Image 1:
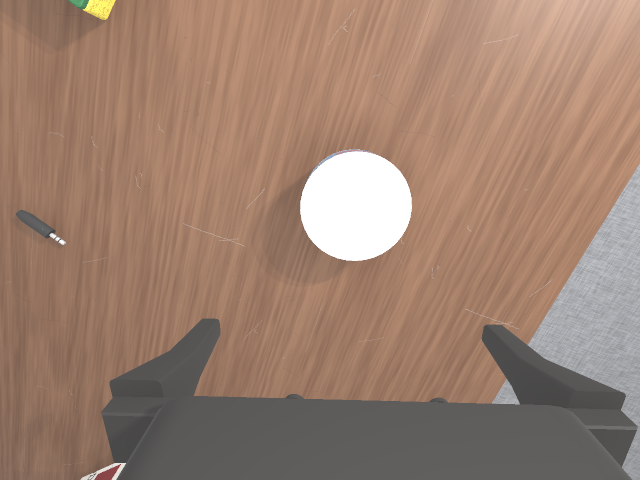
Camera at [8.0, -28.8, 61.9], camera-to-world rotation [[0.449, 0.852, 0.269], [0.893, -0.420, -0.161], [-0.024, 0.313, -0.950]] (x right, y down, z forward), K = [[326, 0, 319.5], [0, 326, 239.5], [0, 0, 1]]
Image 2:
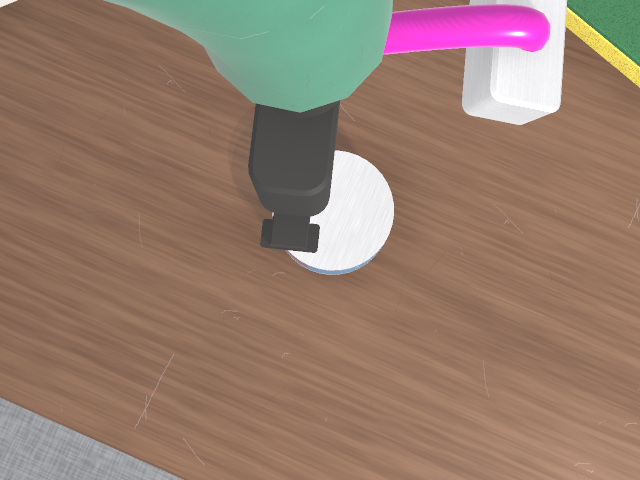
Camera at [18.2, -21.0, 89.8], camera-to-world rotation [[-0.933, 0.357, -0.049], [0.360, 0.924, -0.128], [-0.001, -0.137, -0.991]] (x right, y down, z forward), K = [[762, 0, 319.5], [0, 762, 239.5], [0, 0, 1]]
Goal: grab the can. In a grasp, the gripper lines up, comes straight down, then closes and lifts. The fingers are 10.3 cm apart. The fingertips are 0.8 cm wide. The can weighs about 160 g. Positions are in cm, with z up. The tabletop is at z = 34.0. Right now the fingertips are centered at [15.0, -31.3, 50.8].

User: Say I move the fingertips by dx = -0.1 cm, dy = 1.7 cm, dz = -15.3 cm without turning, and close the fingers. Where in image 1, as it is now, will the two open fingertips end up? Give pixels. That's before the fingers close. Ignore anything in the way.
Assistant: [294, 213] and [419, 215]

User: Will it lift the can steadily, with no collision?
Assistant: Yes
